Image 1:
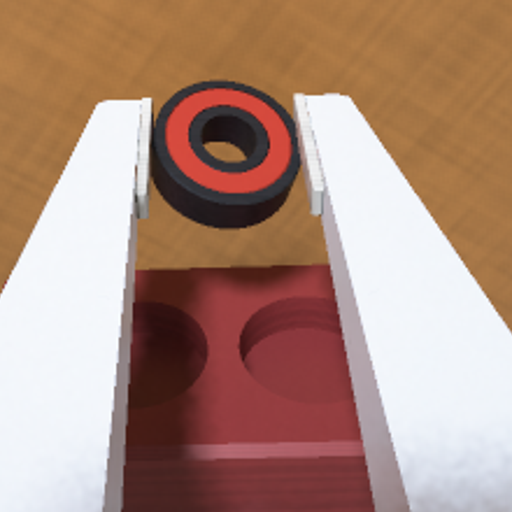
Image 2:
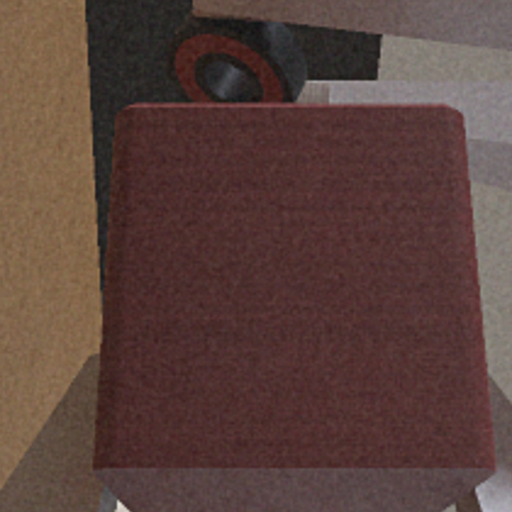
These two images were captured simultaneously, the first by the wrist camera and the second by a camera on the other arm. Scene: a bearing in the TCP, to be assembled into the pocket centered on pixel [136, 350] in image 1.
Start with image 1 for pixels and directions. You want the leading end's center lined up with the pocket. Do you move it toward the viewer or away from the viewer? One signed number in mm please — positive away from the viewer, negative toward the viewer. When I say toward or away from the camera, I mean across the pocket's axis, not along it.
-8.9
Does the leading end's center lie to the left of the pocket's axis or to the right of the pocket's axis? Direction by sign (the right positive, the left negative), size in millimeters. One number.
15.3
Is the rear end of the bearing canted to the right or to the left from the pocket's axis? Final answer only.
right
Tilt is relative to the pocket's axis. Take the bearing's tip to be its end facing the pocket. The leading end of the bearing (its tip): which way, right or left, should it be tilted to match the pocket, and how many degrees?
Right, 9°
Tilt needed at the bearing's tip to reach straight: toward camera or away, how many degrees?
Toward, 23°
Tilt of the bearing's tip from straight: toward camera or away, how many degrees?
Away, 23°
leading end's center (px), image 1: [221, 164]
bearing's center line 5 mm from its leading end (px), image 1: [226, 146]
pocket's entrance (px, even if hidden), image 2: [289, 197]
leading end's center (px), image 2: [228, 82]
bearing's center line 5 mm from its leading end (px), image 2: [239, 62]
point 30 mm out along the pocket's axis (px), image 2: [287, 22]
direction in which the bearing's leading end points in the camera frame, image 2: [-0.39, 0.78, -0.49]
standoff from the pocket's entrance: 29.3 mm
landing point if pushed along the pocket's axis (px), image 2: [225, 240]
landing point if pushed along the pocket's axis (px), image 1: [225, 307]
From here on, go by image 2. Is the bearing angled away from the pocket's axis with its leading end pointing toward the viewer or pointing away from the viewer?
toward
